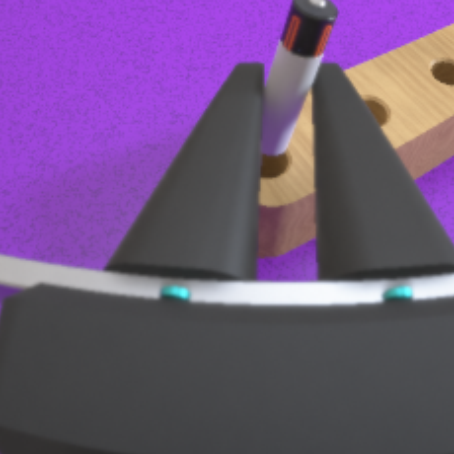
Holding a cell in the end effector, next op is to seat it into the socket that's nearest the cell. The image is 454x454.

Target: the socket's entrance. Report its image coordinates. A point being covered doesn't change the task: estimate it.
[266, 158]
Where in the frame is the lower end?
[268, 141]
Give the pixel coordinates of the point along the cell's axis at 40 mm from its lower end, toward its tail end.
[311, 19]
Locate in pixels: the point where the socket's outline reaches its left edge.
[244, 156]
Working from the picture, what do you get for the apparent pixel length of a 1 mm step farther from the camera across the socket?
2.7
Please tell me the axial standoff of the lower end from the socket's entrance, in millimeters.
14.6 mm
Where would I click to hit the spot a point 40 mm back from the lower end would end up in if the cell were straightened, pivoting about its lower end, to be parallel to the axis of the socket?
[281, 23]
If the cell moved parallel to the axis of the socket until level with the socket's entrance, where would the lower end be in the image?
[264, 173]
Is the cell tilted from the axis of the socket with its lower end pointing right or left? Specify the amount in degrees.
left, 9.3°
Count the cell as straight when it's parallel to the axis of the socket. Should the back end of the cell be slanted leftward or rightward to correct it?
It should be slanted leftward.
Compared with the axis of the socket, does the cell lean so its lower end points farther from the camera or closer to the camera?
closer
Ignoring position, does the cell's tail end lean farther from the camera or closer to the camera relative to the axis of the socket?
farther
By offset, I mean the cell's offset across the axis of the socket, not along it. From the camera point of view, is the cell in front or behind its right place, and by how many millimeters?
In front, 5.3 mm
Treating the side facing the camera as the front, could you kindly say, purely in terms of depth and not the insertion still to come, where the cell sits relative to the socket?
In front of it
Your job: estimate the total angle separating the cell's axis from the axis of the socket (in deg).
10.5°
